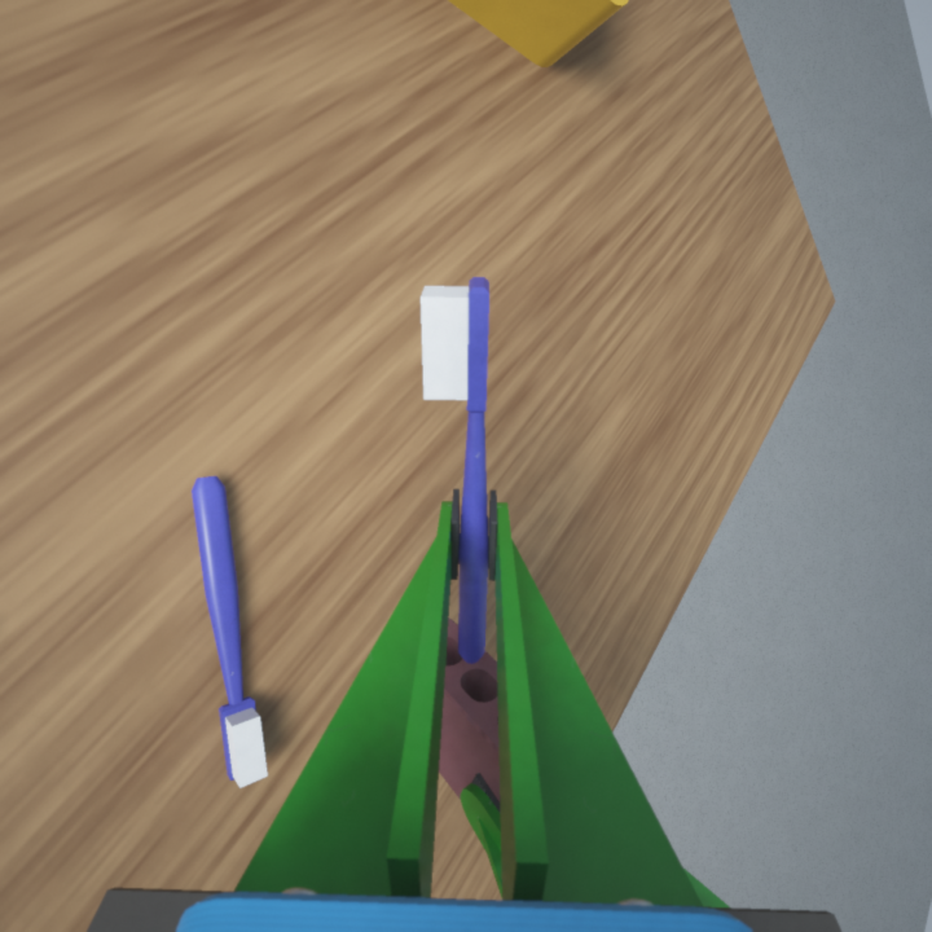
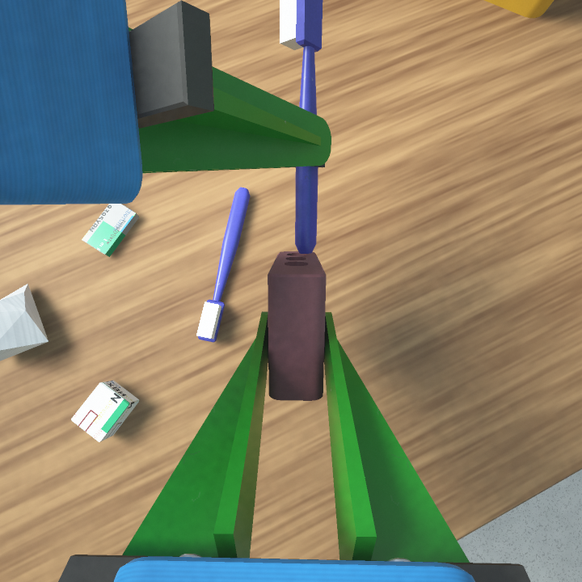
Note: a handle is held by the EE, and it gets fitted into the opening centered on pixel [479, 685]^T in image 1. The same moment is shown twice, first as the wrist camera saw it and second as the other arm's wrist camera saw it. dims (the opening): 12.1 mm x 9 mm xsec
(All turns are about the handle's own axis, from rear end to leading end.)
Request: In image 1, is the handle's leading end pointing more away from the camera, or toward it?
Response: away
